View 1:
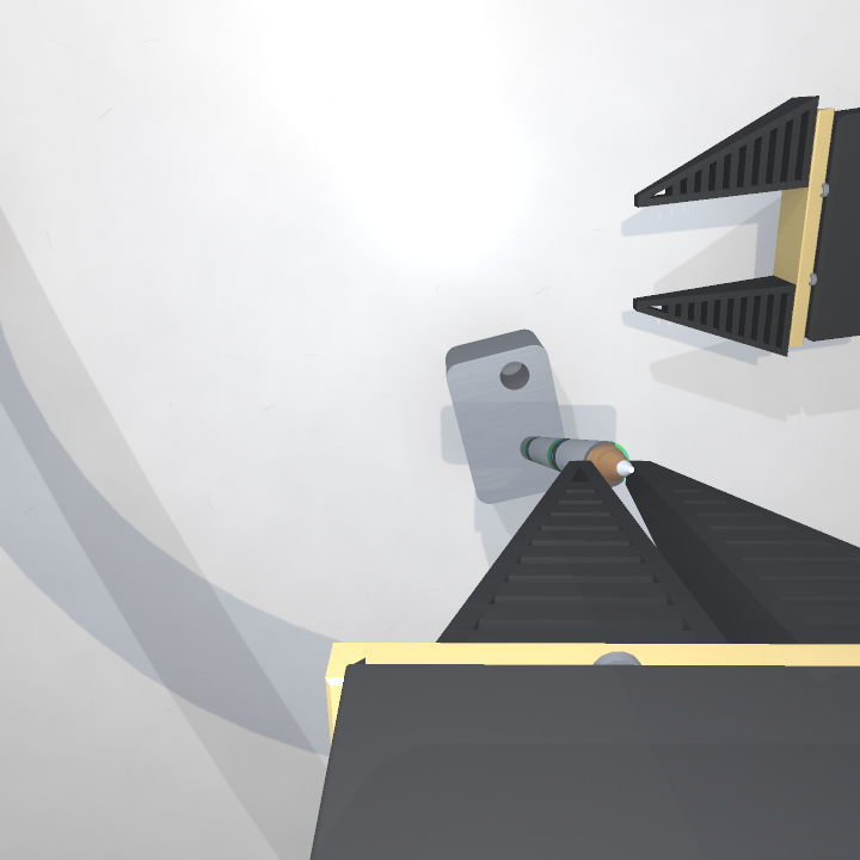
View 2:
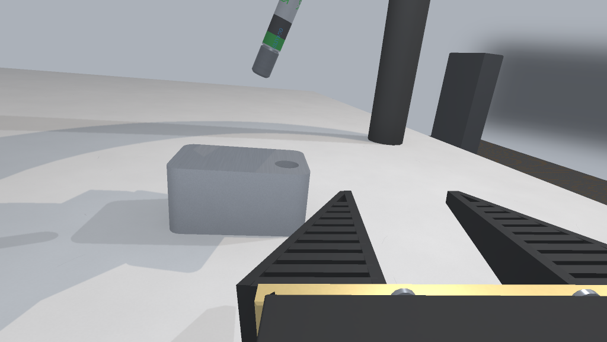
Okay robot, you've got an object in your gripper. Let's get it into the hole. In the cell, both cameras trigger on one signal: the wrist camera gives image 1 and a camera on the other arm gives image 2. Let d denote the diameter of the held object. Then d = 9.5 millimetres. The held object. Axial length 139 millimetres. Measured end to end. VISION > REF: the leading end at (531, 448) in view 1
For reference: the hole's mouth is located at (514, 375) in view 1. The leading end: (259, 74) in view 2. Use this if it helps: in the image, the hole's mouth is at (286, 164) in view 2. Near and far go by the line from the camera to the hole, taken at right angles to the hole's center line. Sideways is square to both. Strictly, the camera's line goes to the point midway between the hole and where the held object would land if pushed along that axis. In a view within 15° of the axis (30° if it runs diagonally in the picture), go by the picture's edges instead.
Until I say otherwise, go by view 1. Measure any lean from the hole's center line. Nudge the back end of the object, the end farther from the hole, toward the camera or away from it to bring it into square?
Away from it

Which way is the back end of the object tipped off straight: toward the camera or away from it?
The back end is tipped toward the camera.

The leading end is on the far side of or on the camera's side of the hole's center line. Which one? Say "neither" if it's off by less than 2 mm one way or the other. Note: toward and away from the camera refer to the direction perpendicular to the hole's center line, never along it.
Far side
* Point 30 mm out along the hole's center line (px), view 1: (522, 395)
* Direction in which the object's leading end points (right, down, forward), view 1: [0.03, 0.00, 1.00]
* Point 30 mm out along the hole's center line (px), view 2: (291, 109)
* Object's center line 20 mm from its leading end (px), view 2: (276, 35)
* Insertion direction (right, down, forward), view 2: [-0.10, 0.94, 0.33]
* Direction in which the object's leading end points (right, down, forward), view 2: [-0.44, 0.84, 0.32]
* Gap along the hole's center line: 45.5 mm
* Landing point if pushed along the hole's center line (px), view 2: (255, 161)
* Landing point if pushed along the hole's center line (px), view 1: (518, 411)

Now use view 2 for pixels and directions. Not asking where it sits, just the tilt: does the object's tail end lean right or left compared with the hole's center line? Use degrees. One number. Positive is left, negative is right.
-20.1

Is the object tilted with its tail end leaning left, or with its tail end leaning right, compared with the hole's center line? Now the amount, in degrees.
20.1° right
